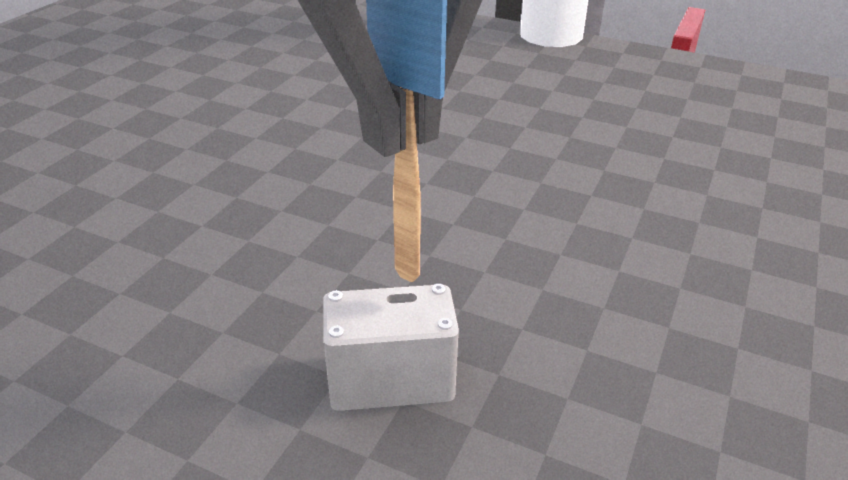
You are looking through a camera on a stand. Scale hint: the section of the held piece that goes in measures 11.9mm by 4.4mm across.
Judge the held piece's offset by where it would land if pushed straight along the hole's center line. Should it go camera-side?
No.

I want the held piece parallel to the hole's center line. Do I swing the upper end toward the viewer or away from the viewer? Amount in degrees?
0 degrees

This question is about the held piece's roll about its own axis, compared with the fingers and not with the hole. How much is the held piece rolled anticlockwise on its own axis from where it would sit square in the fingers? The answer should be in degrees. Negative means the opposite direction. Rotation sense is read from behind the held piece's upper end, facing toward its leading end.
20

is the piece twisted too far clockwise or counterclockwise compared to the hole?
clockwise

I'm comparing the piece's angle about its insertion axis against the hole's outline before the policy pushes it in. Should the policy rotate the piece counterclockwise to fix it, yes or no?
Yes.

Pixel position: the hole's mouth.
(401, 298)

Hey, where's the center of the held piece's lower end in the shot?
(407, 277)

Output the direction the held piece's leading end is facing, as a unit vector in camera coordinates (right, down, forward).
[-0.01, 0.79, 0.61]

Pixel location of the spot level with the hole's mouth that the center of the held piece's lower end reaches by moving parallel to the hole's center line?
(407, 302)

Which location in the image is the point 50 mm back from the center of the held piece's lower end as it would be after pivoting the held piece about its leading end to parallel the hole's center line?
(406, 177)
